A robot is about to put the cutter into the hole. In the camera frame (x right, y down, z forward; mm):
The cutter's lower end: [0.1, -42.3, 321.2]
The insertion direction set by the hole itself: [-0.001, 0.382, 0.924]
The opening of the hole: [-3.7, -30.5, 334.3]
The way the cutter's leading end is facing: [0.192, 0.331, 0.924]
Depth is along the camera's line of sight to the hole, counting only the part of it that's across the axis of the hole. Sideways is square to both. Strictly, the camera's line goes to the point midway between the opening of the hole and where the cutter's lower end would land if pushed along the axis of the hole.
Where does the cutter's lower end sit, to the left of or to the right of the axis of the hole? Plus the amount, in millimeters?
3.8 mm right
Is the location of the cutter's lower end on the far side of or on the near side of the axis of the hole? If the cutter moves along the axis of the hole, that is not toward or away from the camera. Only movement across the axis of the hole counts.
Far side
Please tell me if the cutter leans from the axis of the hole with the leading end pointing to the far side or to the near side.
Far side
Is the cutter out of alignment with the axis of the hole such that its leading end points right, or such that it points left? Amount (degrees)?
11 degrees right
